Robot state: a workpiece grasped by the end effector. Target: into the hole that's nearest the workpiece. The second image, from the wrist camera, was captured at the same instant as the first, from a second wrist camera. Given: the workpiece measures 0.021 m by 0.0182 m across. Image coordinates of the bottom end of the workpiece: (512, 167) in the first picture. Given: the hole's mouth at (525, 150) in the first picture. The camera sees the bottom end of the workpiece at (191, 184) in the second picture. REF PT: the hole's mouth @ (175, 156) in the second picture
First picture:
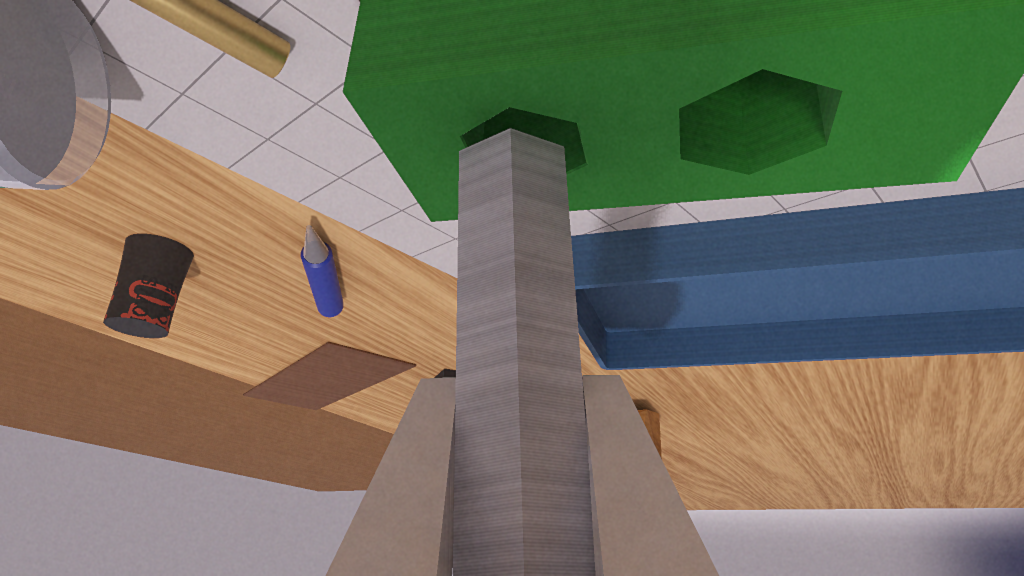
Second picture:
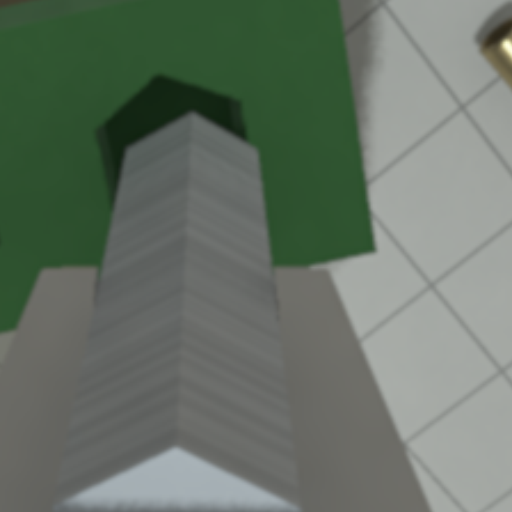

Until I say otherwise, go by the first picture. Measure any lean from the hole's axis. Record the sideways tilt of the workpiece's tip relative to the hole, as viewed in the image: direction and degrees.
Left, 4°
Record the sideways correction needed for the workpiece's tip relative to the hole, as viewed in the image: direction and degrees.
Right, 4°
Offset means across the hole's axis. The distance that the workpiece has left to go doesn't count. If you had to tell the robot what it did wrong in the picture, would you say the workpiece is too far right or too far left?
I'd say it's too far left.
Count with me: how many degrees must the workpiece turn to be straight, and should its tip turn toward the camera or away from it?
4 degrees, toward the camera.
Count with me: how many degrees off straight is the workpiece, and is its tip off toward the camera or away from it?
4 degrees, away from the camera.
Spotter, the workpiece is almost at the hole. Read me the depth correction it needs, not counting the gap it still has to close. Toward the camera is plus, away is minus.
-2.5 mm
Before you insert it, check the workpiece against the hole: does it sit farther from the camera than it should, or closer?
Closer
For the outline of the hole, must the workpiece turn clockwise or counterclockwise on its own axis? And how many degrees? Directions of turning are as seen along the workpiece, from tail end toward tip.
counterclockwise, 12 degrees
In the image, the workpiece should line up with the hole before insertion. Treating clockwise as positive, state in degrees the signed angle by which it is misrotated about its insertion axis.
+12°
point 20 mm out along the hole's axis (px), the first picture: (520, 245)
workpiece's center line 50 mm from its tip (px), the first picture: (521, 442)
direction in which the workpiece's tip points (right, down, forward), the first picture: [-0.02, -0.88, 0.47]
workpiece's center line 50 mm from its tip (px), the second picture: (185, 352)
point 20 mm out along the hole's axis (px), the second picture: (183, 196)
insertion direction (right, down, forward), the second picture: [-0.06, -0.38, 0.92]
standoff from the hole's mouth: 5.6 mm
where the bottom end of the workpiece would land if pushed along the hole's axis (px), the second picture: (189, 174)
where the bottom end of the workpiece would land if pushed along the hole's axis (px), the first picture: (514, 142)
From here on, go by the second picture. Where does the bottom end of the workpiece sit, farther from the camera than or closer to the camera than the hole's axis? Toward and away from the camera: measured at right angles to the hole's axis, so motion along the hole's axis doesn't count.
farther
